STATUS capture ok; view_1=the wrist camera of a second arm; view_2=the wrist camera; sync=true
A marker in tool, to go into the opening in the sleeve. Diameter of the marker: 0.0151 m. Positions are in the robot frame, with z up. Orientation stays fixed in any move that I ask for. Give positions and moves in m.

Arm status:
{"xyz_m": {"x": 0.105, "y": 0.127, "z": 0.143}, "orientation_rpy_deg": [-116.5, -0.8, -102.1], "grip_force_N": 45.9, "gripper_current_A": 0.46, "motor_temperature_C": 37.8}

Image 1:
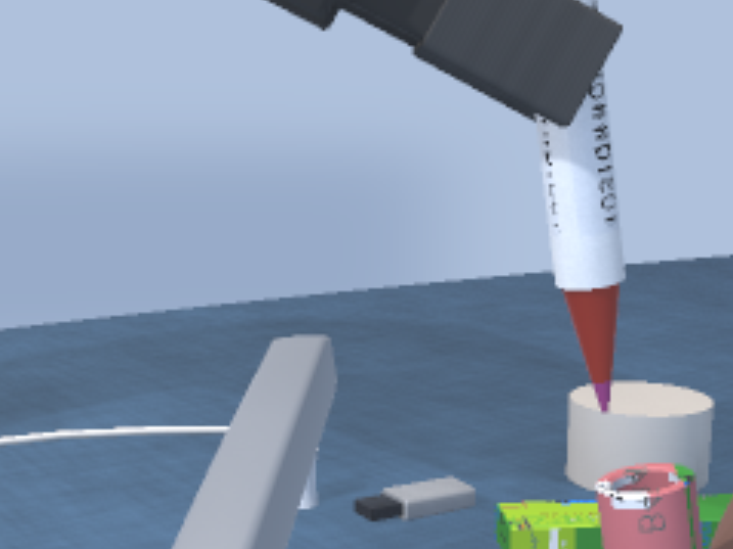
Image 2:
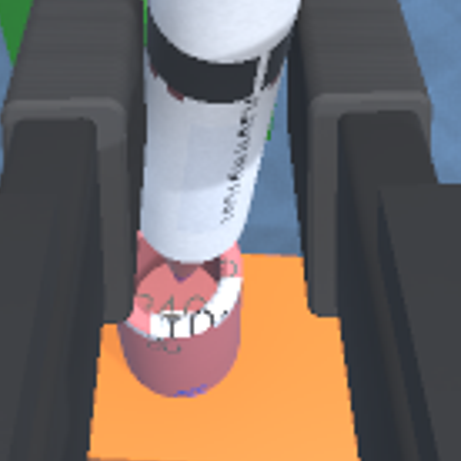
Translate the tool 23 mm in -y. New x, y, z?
{"x": 0.105, "y": 0.104, "z": 0.143}
